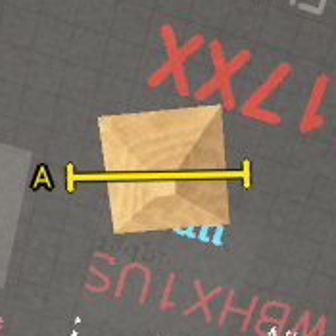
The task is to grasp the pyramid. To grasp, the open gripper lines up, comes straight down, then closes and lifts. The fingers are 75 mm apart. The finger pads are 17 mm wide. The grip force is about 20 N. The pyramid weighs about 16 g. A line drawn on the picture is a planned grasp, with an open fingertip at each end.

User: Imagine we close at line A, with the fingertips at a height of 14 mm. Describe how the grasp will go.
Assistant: It slips out of the fingers as they lift.
